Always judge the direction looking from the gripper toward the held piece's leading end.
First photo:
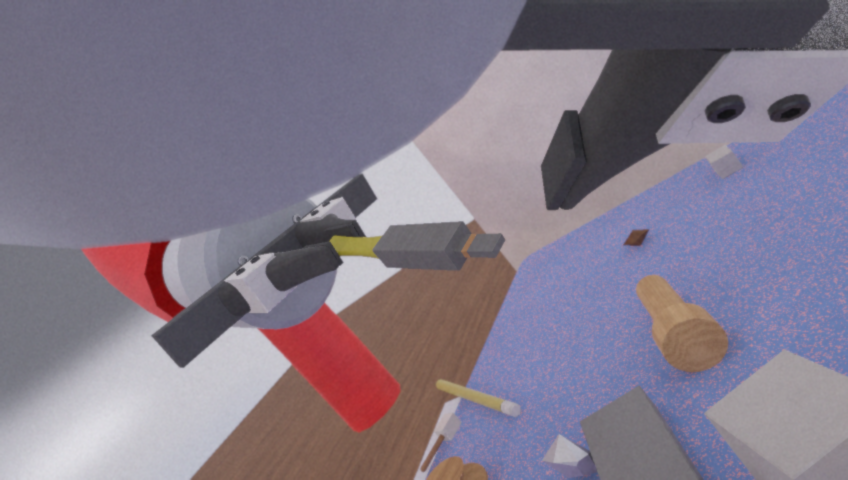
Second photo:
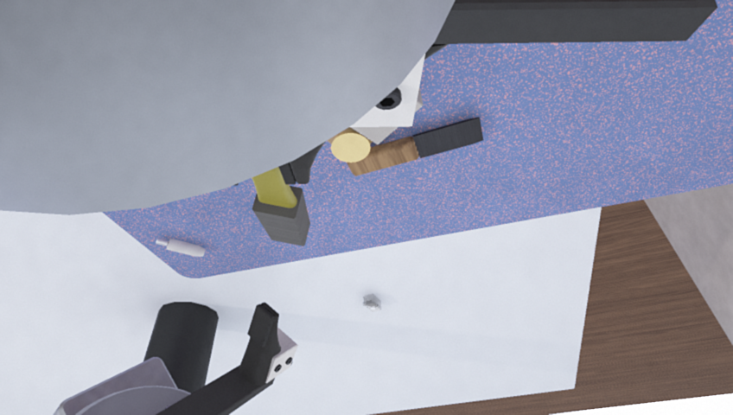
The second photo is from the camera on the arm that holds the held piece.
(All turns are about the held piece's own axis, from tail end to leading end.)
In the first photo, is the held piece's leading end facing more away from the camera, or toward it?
toward
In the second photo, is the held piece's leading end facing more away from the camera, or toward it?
away
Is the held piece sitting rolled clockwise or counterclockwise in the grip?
clockwise
